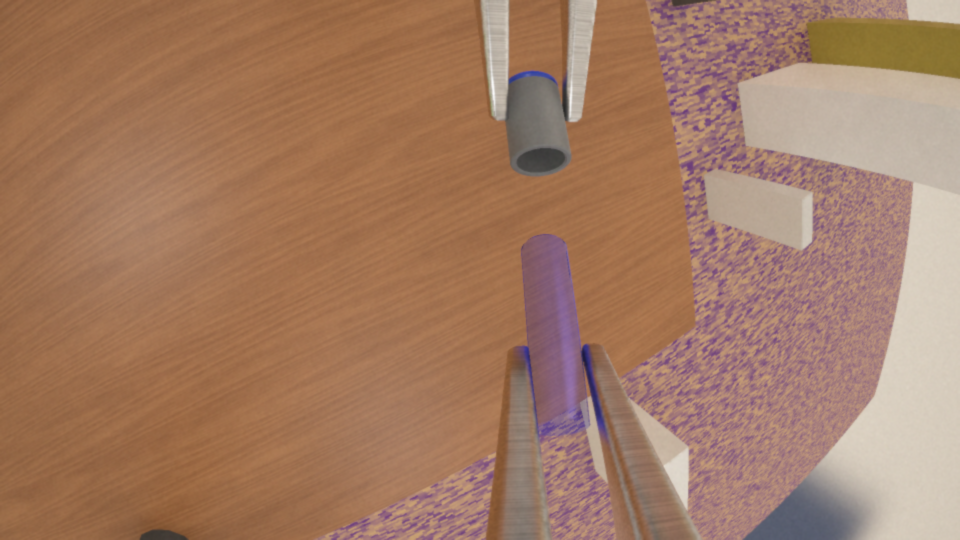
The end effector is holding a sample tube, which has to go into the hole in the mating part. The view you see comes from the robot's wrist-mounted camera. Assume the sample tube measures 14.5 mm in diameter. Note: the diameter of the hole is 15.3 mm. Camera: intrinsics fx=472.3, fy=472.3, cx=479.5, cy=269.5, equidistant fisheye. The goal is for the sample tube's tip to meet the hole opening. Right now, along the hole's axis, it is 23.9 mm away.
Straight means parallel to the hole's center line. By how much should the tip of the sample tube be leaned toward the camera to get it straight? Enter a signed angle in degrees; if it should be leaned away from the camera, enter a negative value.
19°
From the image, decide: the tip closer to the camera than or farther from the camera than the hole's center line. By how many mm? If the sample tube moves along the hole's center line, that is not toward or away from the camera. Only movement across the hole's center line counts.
farther, 11.6 mm
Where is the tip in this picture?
[543, 247]
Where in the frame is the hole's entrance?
[541, 162]
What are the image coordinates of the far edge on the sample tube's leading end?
[545, 260]
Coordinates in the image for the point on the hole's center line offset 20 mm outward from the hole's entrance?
[549, 220]
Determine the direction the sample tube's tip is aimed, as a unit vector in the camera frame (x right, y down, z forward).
[-0.01, -0.80, 0.60]
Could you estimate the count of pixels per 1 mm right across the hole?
3.2
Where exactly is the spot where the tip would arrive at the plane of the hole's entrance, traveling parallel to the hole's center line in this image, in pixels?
[535, 180]
